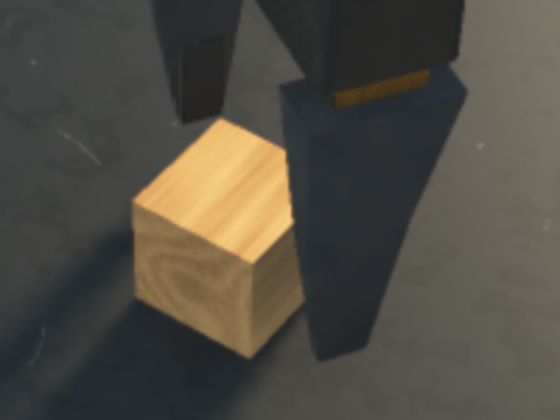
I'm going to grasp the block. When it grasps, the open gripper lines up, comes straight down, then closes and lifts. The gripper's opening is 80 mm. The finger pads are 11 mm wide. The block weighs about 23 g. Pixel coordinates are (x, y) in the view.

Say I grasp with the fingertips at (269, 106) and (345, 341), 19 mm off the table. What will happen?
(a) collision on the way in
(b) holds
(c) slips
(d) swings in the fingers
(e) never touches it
c
